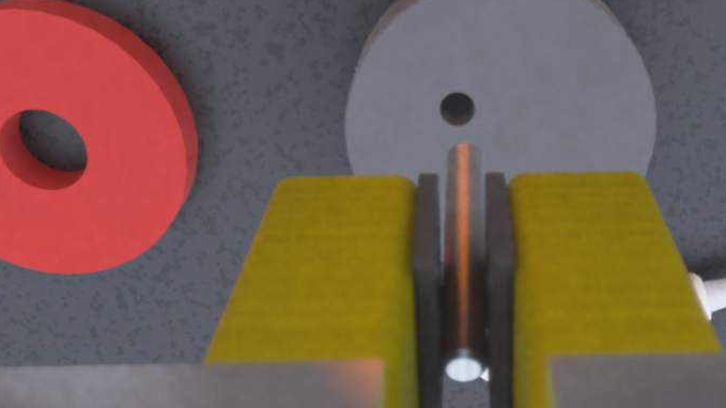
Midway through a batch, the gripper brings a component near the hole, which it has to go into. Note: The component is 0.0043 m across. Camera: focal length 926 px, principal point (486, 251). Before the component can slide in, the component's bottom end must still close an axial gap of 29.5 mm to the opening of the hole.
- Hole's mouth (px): (457, 109)
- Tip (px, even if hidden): (465, 155)
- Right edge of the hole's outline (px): (475, 109)
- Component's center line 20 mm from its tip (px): (464, 277)
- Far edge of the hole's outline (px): (457, 126)
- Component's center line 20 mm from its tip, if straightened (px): (467, 232)
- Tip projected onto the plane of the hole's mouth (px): (463, 78)
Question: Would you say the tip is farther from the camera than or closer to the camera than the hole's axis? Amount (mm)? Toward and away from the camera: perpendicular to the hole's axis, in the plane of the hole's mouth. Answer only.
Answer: 4.5 mm closer
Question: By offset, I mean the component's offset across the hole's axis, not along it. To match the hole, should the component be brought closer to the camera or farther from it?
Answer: Farther
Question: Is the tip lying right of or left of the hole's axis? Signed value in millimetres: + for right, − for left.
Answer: 0.9
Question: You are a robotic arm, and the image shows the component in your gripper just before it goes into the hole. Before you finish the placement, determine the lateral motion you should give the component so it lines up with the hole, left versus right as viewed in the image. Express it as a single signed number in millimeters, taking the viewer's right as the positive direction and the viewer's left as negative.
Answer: -0.9 mm
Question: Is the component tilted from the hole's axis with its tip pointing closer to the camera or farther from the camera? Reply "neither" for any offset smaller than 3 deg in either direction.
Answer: Closer
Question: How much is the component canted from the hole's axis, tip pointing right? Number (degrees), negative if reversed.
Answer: 1
